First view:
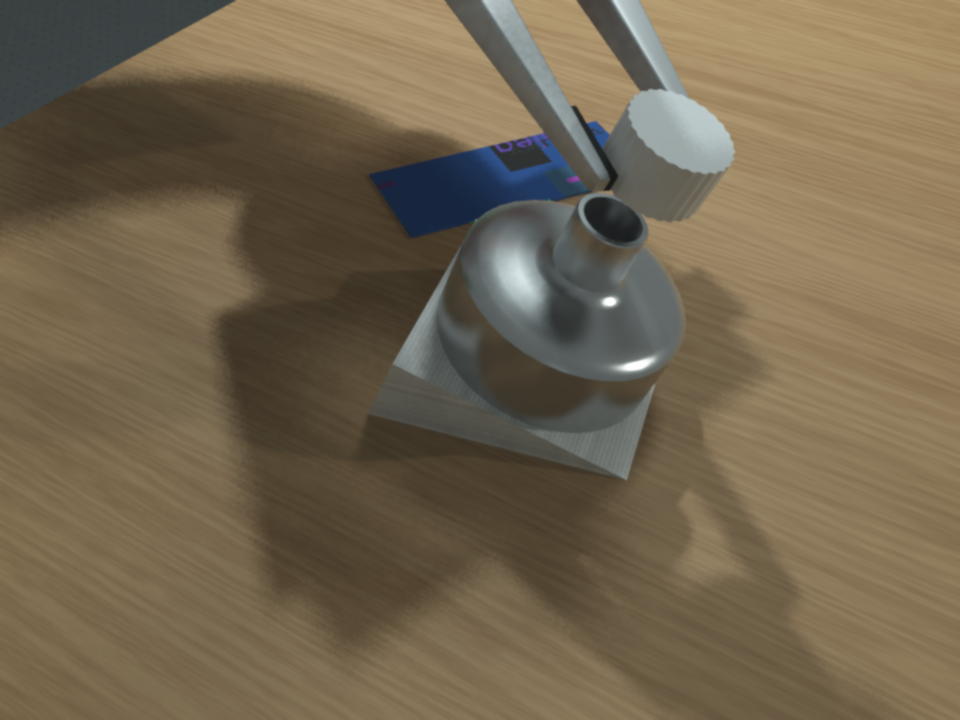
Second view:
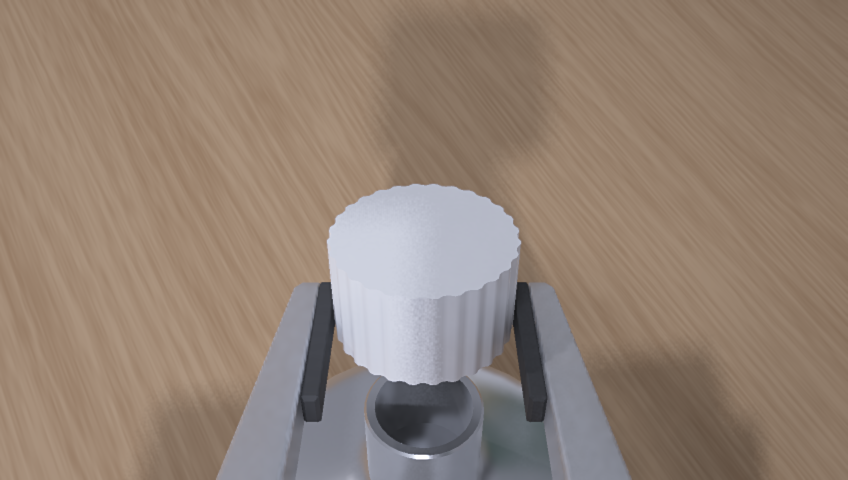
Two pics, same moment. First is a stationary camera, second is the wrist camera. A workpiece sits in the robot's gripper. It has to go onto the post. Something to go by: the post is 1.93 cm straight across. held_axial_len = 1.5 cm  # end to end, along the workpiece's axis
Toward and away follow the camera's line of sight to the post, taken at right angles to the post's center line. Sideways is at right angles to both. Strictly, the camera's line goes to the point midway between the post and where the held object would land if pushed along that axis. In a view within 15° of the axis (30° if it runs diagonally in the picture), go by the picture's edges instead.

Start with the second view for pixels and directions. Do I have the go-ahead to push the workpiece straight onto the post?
Not yet. Tilt the workpiece's tail end 3 degrees towards the camera, pivoting on its leading end. Shift the workpiece 3.6 mm towards the camera. Then slide it straight on.
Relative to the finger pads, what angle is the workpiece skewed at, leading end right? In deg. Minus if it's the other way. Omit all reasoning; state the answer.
0
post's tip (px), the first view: [613, 219]
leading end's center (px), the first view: [649, 179]
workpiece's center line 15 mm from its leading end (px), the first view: [681, 131]
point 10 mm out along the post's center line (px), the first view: [630, 189]
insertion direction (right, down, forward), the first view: [-0.31, 0.61, 0.72]
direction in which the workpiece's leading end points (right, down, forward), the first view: [-0.34, 0.57, 0.75]
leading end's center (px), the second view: [424, 318]
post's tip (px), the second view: [424, 405]
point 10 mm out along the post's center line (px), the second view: [424, 364]
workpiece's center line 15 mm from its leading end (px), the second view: [424, 238]
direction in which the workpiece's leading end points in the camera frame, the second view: [0.00, 0.80, 0.60]
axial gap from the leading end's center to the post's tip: 16.3 mm
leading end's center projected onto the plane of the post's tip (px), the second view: [423, 387]
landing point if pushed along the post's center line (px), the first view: [620, 229]
